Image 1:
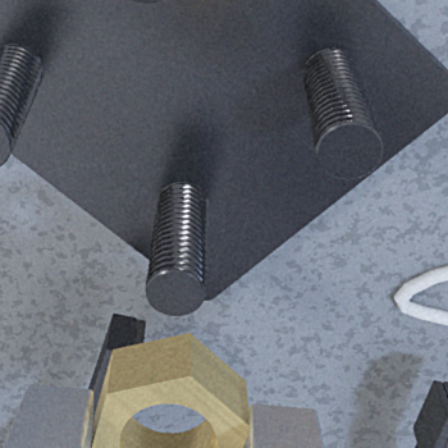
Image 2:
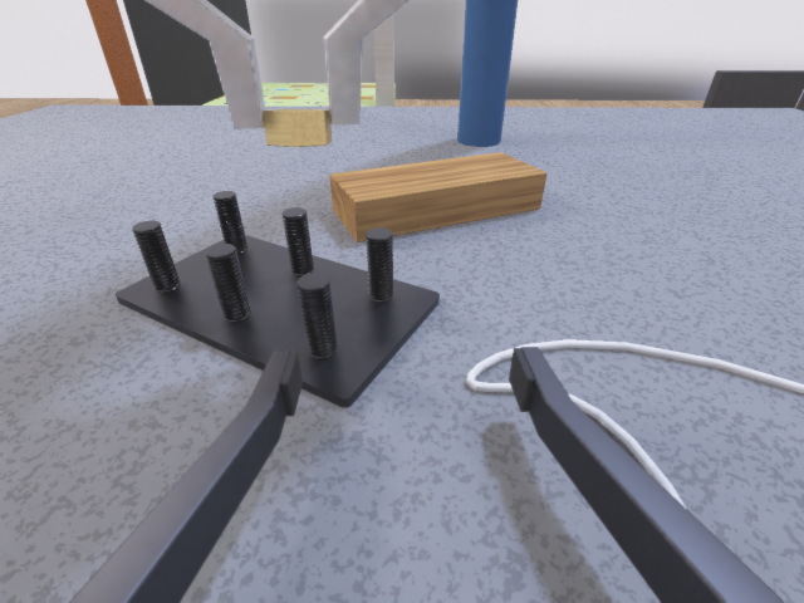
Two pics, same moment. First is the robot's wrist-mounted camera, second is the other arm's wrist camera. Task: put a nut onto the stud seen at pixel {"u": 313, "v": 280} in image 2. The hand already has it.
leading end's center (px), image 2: (300, 143)
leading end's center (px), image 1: (169, 395)

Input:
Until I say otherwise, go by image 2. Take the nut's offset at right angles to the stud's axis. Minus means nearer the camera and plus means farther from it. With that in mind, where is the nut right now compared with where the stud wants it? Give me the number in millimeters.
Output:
+17 mm

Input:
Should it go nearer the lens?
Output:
Yes
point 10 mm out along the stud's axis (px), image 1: (172, 329)

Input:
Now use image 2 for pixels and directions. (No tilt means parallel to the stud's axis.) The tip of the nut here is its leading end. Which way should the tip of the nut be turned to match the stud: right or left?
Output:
Right
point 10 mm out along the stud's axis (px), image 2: (310, 255)
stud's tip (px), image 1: (175, 294)

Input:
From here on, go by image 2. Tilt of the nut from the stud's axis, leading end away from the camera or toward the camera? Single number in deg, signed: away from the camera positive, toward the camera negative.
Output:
-8.6

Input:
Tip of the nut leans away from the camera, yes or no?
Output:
No
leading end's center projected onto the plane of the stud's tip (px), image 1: (183, 223)
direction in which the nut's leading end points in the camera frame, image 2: [0.00, 0.90, 0.43]
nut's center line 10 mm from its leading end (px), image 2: (297, 110)
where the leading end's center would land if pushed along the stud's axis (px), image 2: (314, 258)
